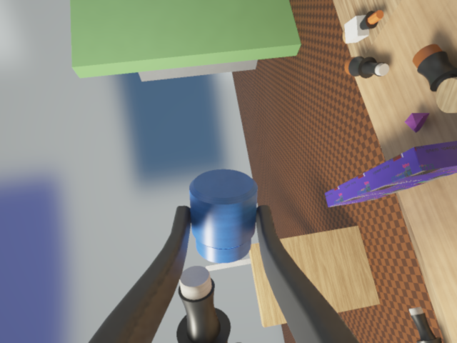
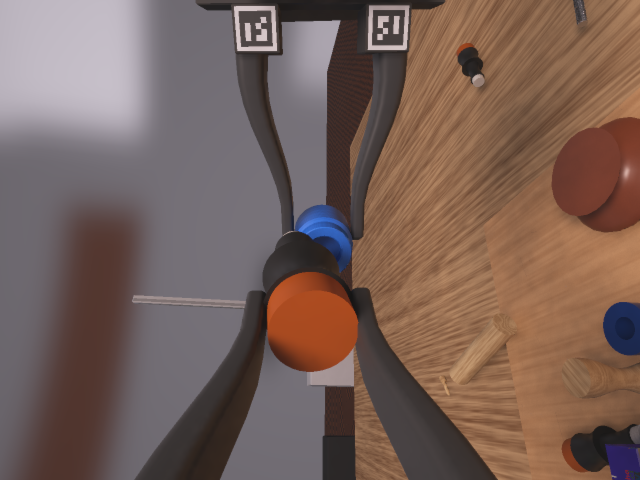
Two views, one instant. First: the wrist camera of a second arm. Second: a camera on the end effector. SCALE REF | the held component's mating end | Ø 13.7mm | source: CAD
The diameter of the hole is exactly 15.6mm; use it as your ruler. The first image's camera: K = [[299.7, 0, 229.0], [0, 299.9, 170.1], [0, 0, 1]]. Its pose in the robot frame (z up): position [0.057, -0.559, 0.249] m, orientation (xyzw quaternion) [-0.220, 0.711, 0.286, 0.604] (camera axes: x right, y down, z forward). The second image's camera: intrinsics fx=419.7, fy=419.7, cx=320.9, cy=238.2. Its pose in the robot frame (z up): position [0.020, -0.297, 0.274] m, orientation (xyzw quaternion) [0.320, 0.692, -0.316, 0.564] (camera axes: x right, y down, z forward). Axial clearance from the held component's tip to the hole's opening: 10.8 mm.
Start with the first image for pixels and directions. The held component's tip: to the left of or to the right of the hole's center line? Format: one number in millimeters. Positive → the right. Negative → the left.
-13.4
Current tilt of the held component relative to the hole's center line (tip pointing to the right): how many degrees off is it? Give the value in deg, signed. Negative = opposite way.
-5
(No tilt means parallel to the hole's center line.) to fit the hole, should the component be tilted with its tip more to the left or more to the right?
right
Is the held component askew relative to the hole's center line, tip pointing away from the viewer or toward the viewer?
away
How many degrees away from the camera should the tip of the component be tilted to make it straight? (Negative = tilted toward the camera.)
-3°
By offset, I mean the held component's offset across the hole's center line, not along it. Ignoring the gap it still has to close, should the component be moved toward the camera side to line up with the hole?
No
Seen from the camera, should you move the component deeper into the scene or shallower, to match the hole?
Deeper
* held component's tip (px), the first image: [194, 275]
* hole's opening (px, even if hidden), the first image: [223, 244]
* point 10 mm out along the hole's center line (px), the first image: [223, 261]
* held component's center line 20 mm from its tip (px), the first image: [200, 308]
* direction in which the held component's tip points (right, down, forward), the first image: [-0.09, -0.91, -0.40]
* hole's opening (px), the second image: [324, 253]
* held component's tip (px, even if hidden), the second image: [294, 245]
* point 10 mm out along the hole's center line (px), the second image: [325, 262]
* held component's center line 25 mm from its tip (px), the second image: [299, 268]
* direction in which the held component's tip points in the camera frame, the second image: [-0.13, -0.30, 0.94]
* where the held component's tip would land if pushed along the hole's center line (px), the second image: [295, 236]
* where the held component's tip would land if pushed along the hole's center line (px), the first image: [193, 257]
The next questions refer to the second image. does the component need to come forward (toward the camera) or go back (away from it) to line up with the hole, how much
back, 8.3 mm
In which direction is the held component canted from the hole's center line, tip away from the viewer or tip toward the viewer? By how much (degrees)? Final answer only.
away, 3°
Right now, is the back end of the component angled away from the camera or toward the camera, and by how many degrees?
Toward the camera, 3 degrees
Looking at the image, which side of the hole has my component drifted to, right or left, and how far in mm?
Left, 12.8 mm
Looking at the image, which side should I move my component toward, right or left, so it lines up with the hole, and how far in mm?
Right, 12.8 mm
